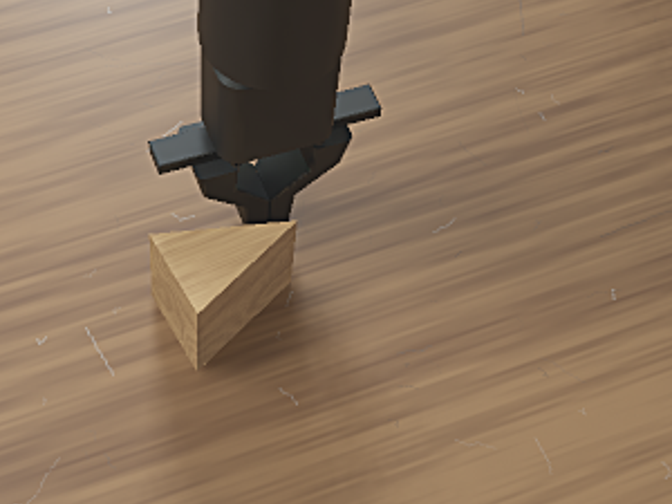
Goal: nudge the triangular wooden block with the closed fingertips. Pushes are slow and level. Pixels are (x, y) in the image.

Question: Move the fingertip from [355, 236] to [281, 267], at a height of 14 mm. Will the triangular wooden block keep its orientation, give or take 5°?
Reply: Yes.
